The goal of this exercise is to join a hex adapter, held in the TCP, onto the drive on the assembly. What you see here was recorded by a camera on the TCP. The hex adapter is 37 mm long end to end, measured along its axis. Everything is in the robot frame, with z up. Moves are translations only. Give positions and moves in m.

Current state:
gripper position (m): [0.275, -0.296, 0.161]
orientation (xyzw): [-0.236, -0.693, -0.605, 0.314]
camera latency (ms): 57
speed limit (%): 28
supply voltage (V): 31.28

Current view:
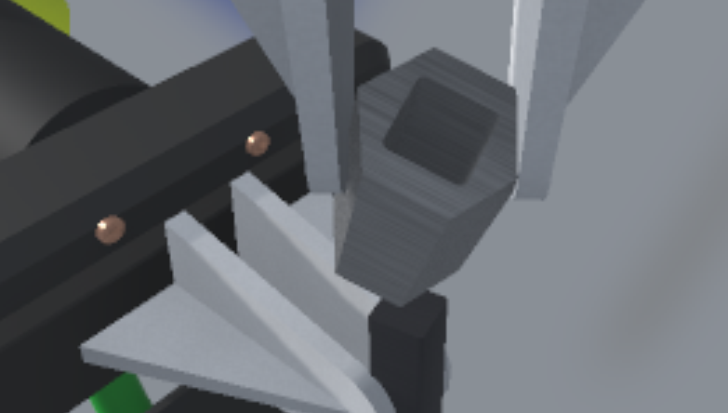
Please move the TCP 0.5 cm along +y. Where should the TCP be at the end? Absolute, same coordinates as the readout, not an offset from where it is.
[0.275, -0.291, 0.161]
